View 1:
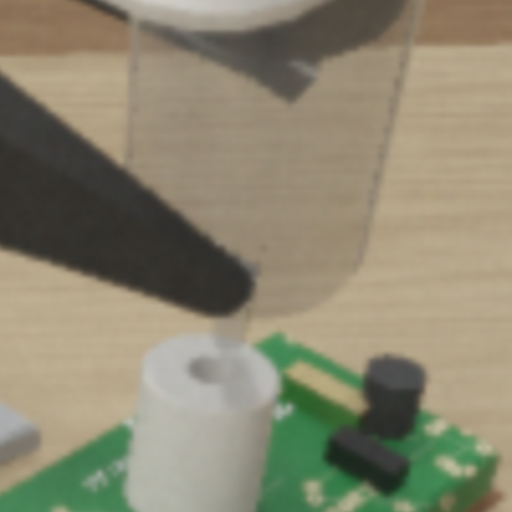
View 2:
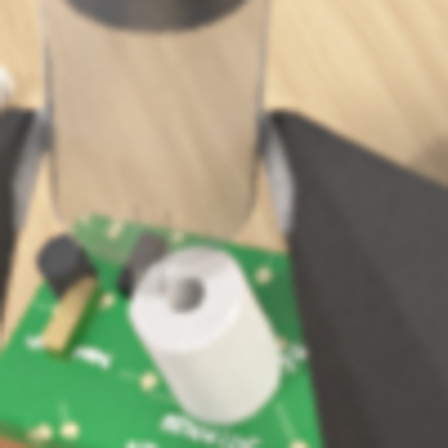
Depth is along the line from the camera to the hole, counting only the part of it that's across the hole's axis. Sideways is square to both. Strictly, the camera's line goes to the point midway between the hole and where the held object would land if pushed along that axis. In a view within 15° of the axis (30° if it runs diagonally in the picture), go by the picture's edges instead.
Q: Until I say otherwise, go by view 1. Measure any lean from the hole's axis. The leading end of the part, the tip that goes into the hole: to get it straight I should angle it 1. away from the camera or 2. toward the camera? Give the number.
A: 2
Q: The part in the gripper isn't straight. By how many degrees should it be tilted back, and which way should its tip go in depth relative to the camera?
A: 20.3°, tip toward the camera
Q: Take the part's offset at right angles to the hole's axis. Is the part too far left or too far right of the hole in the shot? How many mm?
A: Right, 1.2 mm
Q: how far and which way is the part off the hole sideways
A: 1.2 mm right
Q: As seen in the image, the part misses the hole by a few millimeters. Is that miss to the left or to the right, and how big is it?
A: To the right, 1.2 mm
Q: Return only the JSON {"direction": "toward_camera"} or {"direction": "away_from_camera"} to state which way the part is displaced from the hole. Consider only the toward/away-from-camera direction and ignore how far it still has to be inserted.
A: {"direction": "away_from_camera"}
